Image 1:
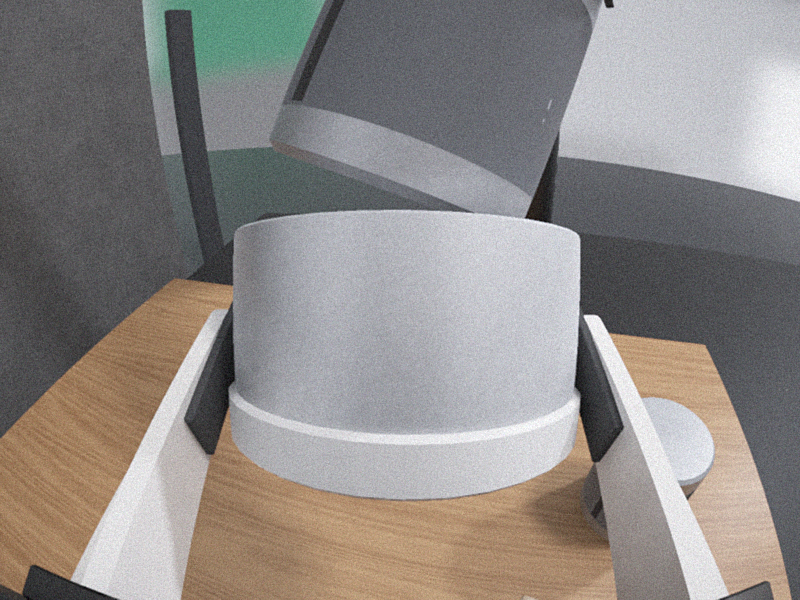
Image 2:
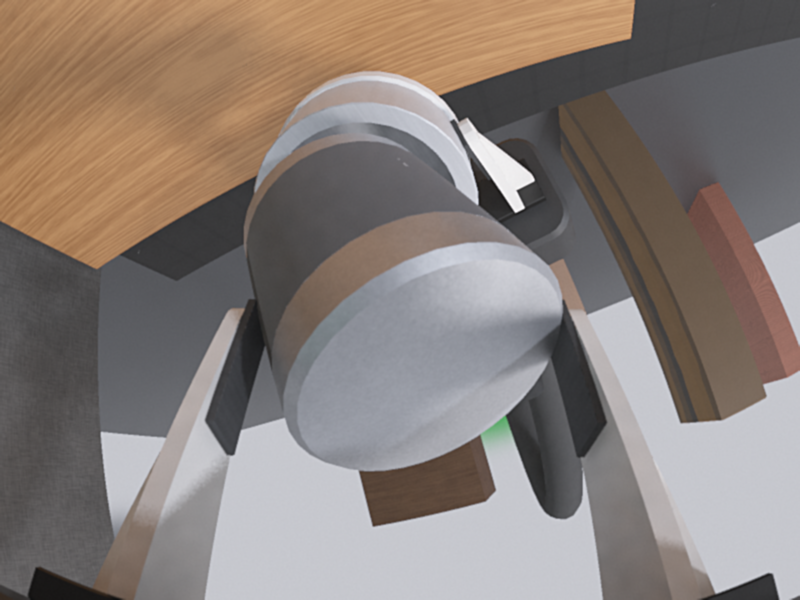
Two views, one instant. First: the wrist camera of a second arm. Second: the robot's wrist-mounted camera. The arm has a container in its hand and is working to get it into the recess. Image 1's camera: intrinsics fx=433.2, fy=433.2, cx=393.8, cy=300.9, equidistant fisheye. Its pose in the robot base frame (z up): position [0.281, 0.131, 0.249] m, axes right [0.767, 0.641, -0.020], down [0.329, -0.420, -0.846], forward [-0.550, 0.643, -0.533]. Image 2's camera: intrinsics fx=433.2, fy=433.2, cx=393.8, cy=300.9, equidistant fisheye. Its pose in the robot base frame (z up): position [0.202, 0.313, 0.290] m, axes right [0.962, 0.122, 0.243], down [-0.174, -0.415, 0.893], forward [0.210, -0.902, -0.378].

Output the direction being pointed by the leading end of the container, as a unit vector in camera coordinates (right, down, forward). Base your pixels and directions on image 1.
[-0.35, 0.90, 0.25]
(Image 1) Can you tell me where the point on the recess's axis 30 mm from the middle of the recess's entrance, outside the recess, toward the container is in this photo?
(408, 111)
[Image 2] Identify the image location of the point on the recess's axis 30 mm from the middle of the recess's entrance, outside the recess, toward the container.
(355, 268)
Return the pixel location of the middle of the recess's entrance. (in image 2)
(364, 213)
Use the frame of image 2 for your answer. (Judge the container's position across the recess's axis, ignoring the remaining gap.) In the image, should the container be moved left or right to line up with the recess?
Right
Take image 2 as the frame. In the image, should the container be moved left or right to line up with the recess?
Right
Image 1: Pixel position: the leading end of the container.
(392, 190)
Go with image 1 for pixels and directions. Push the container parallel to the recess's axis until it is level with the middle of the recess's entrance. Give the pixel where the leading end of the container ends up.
(391, 239)
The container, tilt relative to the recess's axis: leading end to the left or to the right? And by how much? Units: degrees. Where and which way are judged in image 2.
Left, 22°
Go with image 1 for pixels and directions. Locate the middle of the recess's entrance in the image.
(407, 238)
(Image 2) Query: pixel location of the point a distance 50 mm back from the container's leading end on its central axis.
(410, 335)
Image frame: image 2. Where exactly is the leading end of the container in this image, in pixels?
(343, 228)
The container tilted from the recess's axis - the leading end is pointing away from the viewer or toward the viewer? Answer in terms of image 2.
Away
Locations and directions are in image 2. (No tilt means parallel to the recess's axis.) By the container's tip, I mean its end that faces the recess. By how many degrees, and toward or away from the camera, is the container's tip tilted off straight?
7 degrees, away from the camera.
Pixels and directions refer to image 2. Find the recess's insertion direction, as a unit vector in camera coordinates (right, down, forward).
[0.02, -0.66, 0.75]
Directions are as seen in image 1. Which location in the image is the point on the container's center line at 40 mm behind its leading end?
(452, 38)
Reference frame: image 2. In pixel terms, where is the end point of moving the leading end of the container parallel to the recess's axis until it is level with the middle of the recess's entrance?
(348, 210)
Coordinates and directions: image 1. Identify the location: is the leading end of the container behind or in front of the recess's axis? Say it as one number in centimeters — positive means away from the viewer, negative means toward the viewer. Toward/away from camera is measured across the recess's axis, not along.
0.4
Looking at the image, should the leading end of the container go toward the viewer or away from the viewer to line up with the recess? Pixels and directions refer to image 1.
Toward
